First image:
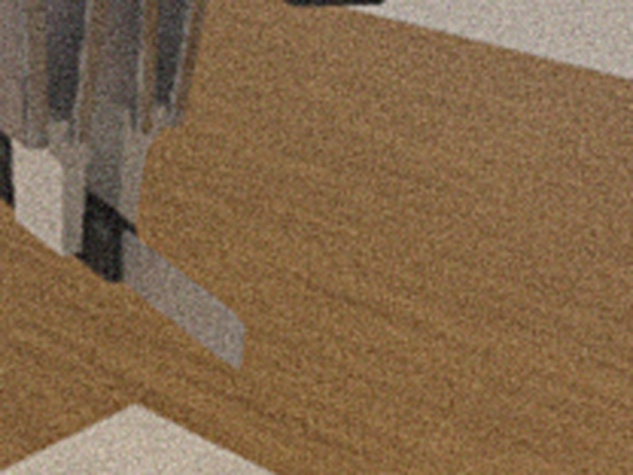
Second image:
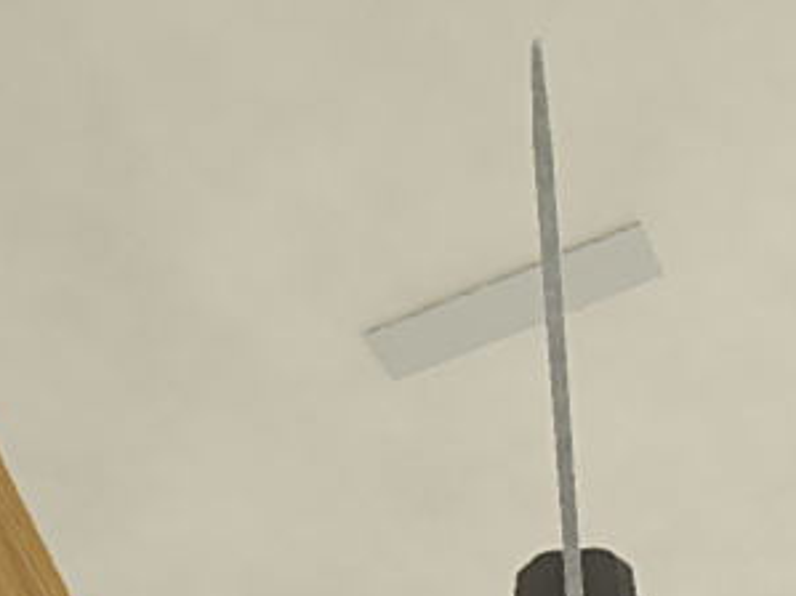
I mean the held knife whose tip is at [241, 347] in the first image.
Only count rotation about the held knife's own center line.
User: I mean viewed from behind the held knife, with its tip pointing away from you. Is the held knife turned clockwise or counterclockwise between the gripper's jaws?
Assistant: Clockwise
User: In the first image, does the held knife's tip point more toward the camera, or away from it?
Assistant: Toward
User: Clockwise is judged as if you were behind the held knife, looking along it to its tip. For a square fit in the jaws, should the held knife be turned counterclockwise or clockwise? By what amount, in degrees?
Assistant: Counterclockwise, 5°
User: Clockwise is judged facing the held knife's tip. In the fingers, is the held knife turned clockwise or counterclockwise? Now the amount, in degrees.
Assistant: Counterclockwise, 5°
